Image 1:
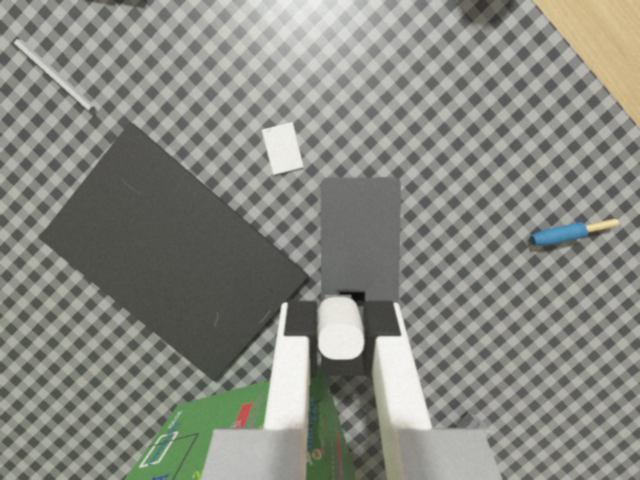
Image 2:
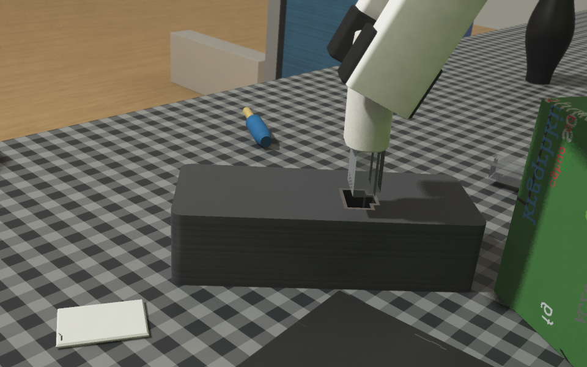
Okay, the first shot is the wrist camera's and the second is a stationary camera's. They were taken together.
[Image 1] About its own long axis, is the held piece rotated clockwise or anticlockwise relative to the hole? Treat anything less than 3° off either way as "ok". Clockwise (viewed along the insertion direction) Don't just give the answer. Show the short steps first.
Across its leading end, its midline runs from [324, 302] to [350, 302]
Matched to the hole, that would run from [324, 302] to [350, 302]
So it's rolled about 0°
So: ok
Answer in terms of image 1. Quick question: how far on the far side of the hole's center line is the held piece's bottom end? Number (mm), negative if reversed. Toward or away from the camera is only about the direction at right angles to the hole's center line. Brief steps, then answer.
Image 1: leading end at [337, 302], hole at [352, 298]
Image 2: leading end at [360, 188], hole at [356, 198]
Let g be the gap along the axis, d the offset away from image 1's camera, and s the offset to the right in image 1
s ≈ -7.0 mm
In image 1 it looks -0.2 mm out along the axis: 0.29 g + 0.95 d + 0.07 s = -0.2
In image 2 it looks 3.2 mm out along the axis: 0.9 g + 0.17 d + 0.4 s = 3.2
Solving: g = 7.0 mm, d = -1.8 mm
So: -1.8
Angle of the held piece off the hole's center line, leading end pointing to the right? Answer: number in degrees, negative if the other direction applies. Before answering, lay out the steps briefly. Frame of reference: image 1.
Leading end at [337, 302]
30 mm back along its center line: [339, 324]
If it were straight, that would be at [340, 327]
The difference has a component of 0.6 px to the left
At about 2.75 px/mm, that's 0.6 / 2.75 = 0.2 mm
Its back end leans asin(0.2 / 30) = 0° that way
So: 0
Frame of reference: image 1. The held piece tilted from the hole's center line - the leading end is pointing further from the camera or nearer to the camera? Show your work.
If it were straight, the held piece would be seen about 17° from end-on
It's seen about 16° from end-on
Its back end leans 17 - 16 = 1° nearer to the camera, so its leading end points further from the camera
So: further
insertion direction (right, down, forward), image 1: [0.01, -0.11, 0.99]
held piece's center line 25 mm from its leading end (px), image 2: [369, 109]
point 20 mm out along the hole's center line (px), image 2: [364, 139]
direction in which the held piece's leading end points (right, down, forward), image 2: [-0.05, 0.90, 0.44]
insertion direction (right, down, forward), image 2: [-0.07, 0.90, 0.43]
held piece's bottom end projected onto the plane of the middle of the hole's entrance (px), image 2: [358, 209]
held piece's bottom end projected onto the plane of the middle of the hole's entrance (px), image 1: [337, 297]
